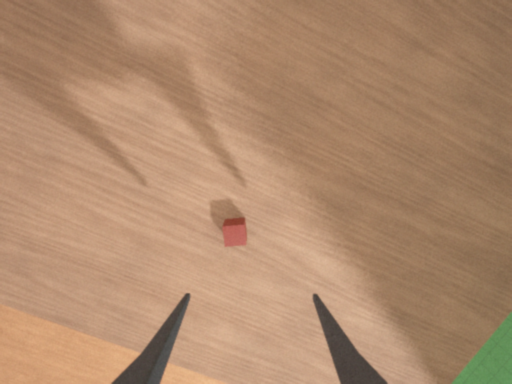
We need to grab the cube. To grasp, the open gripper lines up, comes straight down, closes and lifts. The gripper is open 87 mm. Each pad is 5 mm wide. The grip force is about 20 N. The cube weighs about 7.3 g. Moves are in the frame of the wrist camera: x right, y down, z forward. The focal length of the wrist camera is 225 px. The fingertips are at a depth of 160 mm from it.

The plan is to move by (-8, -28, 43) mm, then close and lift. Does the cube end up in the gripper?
No.

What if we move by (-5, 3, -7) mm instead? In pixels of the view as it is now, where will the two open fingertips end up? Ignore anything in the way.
(180, 304) and (307, 305)

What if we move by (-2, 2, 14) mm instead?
(193, 289) and (305, 290)
